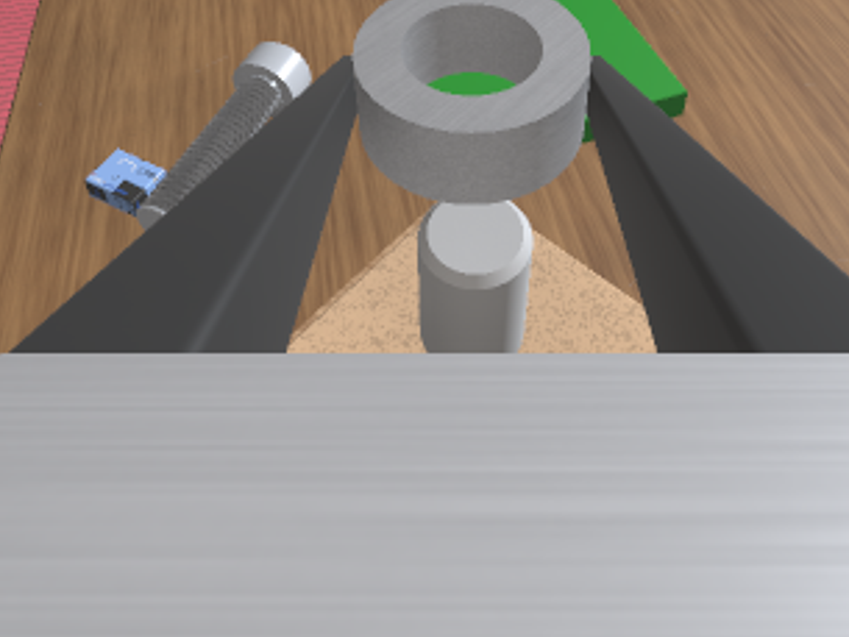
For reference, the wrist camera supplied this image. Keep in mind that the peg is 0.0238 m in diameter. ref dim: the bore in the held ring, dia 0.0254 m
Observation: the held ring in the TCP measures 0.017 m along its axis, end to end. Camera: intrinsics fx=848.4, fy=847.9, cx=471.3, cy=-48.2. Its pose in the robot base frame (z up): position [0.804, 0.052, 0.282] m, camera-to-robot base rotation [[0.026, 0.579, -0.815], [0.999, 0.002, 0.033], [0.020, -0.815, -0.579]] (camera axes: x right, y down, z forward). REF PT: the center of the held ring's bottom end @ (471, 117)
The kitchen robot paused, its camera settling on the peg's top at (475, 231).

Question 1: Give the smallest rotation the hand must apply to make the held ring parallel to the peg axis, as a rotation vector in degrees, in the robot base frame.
[-1, 2, 0]
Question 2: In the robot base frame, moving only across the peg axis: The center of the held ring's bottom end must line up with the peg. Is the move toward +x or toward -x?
+x
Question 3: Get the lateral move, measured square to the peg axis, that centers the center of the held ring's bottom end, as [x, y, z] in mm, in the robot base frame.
[4.6, 1.2, 0.0]
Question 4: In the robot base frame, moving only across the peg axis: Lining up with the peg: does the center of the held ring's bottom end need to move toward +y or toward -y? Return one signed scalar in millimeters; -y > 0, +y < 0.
-1.2
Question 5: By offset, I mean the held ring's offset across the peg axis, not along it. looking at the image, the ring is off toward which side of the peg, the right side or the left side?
the left side
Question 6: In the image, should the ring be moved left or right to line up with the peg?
Right
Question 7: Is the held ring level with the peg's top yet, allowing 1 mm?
No
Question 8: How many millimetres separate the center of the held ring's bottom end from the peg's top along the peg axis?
28.4 mm
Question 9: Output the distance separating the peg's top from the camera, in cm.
18.3 cm
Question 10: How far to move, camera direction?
4.6 mm toward the camera.
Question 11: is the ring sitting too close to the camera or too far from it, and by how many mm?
too far from the camera, 4.6 mm
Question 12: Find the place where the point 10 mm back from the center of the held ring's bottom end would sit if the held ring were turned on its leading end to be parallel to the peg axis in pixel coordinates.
(472, 78)
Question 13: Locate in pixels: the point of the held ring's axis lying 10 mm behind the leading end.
(471, 77)
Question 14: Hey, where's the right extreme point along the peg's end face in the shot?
(523, 233)
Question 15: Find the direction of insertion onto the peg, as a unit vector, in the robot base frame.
[0.00, 0.00, -1.00]
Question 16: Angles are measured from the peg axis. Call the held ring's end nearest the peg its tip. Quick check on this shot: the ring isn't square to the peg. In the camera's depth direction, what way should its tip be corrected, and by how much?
Away from the camera, 2°
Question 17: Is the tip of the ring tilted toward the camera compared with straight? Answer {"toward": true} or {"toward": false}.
{"toward": true}
